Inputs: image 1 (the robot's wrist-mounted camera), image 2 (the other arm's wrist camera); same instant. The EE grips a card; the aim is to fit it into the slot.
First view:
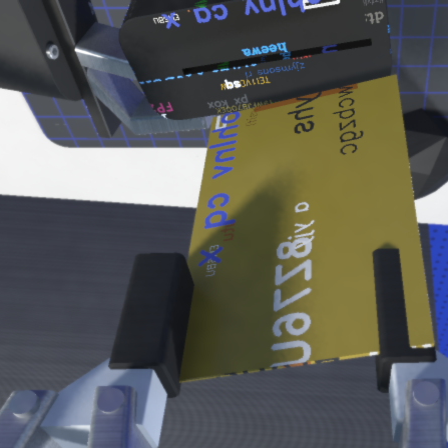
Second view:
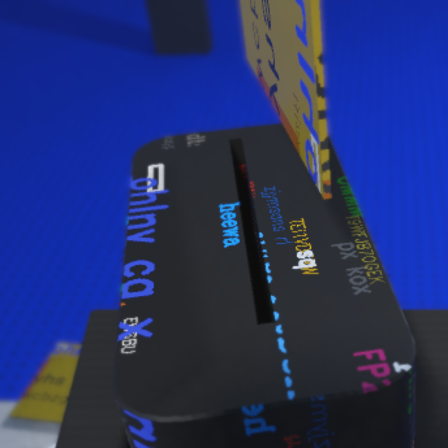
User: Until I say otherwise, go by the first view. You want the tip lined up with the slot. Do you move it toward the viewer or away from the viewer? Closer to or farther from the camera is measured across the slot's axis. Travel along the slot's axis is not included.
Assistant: Toward

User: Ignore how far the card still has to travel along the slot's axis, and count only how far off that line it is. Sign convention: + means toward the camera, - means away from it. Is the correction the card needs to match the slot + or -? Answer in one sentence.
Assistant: The correction is +.

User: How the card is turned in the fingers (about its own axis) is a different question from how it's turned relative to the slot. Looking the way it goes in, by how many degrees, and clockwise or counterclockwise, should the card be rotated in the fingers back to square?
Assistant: It should be rotated 14° clockwise back to square.

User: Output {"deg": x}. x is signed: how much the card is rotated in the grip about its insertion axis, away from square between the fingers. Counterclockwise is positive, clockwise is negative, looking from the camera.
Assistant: {"deg": 14}

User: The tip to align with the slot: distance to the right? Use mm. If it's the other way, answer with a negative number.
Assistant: -8.1

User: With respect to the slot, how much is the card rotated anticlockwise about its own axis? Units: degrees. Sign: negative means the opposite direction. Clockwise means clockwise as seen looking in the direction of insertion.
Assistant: 5

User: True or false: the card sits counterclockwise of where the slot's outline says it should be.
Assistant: True.
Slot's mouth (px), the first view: (275, 57)
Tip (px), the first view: (302, 97)
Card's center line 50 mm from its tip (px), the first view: (298, 228)
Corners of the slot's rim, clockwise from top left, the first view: (182, 68), (370, 38), (371, 45), (185, 75)
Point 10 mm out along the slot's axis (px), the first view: (273, 77)
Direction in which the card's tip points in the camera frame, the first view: [-0.02, -0.80, 0.60]
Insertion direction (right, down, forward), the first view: [-0.02, -0.80, 0.60]
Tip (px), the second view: (281, 116)
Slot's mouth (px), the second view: (248, 213)
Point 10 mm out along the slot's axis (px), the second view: (238, 147)
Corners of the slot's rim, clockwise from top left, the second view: (229, 139), (241, 138), (275, 321), (257, 323)
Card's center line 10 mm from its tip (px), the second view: (274, 43)
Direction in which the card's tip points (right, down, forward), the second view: [0.04, 0.76, 0.65]
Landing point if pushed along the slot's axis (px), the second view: (288, 187)
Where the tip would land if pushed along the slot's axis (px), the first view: (302, 74)
